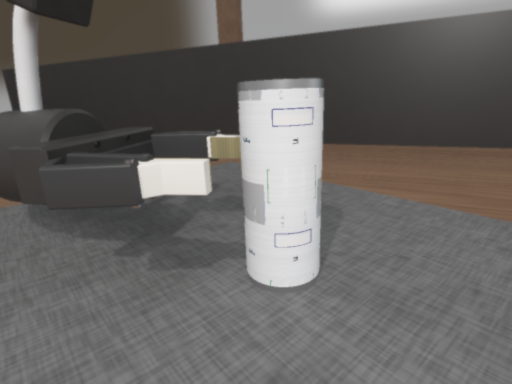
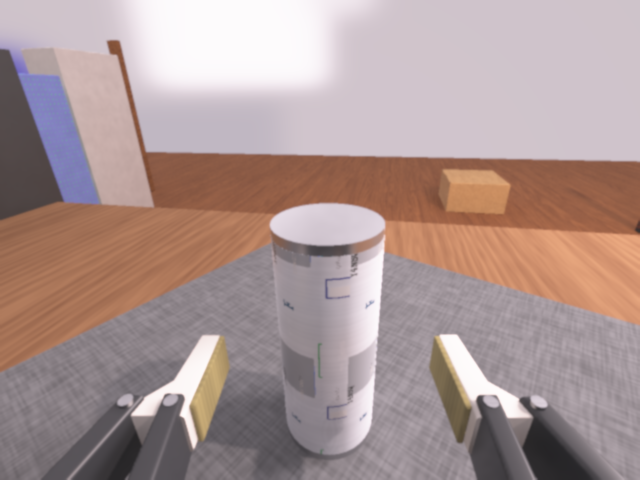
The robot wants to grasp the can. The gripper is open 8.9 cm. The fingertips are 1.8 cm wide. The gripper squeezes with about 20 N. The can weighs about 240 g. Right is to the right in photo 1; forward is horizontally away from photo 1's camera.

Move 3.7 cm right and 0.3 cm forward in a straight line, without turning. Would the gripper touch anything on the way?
No
